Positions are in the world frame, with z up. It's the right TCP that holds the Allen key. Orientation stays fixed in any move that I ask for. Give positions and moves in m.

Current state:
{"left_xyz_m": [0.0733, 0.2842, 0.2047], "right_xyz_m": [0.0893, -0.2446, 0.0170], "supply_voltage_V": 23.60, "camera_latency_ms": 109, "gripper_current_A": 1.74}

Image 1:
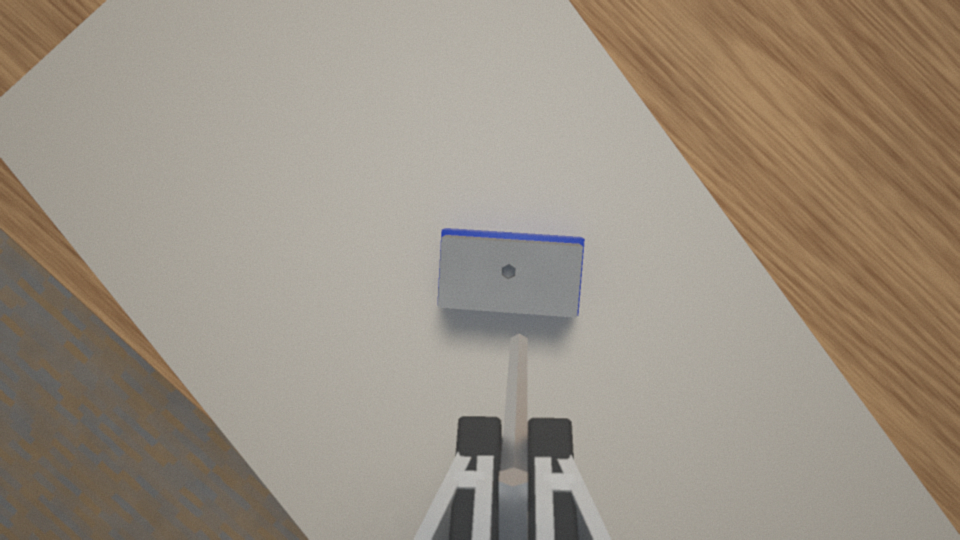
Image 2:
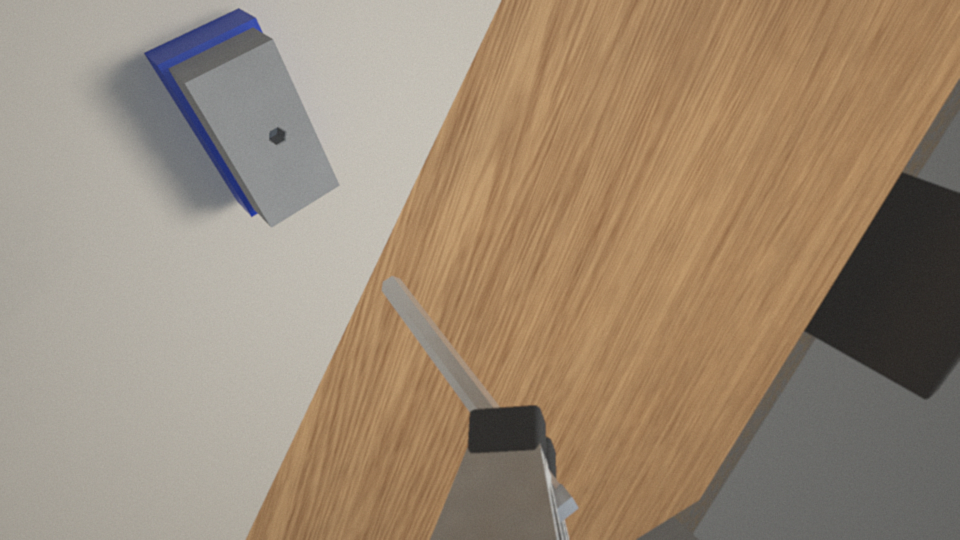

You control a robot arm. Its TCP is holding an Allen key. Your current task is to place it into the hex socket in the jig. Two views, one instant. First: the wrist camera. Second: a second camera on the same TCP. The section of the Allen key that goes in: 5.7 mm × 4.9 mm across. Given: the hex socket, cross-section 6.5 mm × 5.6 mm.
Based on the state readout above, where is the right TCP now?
[0.0893, -0.2446, 0.0170]

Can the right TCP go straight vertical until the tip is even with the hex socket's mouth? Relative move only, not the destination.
[0.0000, 0.0000, -0.0843]
